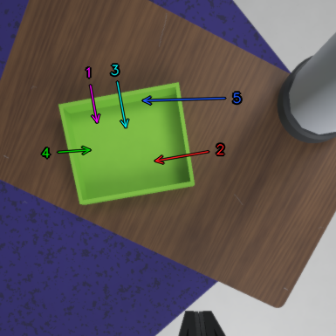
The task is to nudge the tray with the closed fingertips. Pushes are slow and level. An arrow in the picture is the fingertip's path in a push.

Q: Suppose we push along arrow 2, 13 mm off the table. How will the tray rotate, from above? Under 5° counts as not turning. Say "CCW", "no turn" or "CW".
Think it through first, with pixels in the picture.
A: The push goes from (208, 151) to (155, 160).
In the picture, it goes mostly left.
The center of mass is at (130, 148).
The push's line passes below the center of mass.
Pushing left, below the center of mass, turns it clockwise.
Answer: CW
